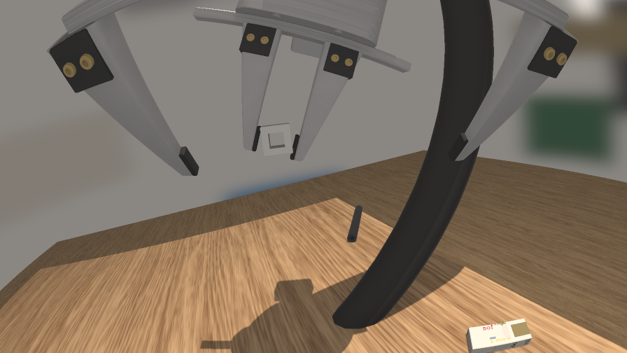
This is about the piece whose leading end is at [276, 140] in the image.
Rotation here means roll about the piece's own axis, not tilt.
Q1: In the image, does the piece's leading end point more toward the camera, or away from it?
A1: toward
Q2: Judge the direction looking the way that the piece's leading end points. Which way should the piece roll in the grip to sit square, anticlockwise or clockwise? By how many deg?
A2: 20 deg anticlockwise
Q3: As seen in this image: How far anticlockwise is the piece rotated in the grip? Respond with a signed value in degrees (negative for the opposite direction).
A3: 20
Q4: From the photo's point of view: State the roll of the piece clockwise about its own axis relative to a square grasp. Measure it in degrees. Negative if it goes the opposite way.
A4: -20
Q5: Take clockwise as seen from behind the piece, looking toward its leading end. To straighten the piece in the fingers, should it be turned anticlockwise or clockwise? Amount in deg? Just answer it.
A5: 20 deg anticlockwise
